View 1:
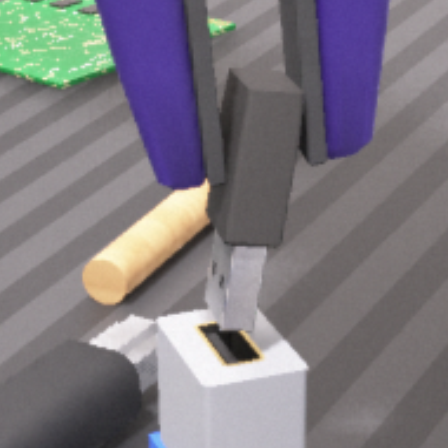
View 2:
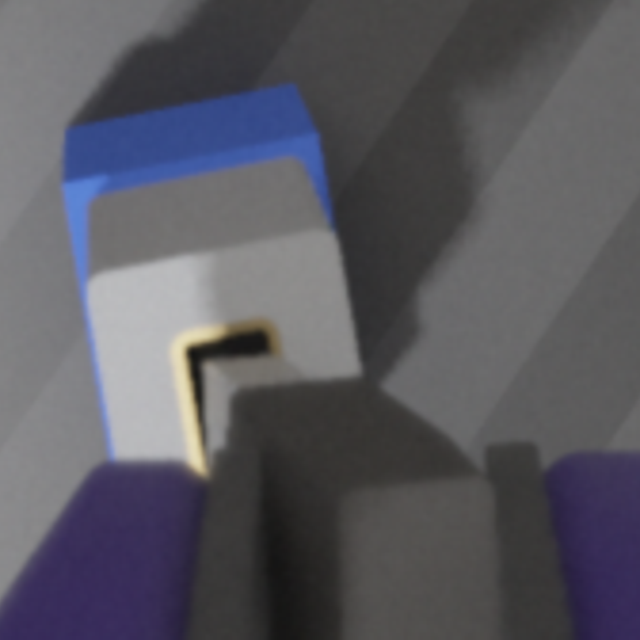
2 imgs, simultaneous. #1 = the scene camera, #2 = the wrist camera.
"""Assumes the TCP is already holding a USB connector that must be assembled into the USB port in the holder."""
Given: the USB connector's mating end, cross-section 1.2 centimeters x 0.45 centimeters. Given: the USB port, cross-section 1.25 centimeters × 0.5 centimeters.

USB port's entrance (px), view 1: (228, 342)
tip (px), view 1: (228, 315)
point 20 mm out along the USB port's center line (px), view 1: (227, 206)
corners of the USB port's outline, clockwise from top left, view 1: (196, 326), (230, 320), (262, 359), (226, 365)
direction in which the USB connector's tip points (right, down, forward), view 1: [-0.06, 0.90, 0.44]
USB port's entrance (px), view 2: (243, 444)
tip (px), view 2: (247, 470)
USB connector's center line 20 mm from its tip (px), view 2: (346, 569)
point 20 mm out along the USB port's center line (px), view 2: (270, 577)
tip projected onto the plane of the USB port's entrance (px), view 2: (242, 446)
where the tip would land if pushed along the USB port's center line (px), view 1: (228, 342)
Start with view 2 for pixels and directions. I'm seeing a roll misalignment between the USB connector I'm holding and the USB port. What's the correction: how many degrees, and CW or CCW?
9° CCW
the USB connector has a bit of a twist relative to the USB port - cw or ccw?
cw
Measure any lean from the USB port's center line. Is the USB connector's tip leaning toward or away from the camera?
It's leaning away from the camera.
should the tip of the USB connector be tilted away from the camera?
no
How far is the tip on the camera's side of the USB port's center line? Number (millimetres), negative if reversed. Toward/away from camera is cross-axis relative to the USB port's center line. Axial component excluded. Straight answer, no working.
-0.1
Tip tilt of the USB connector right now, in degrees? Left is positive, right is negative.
+11°
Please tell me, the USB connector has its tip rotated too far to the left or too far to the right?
Too far to the left.
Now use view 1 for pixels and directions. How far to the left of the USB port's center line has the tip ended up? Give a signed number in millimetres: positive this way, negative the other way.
0.1
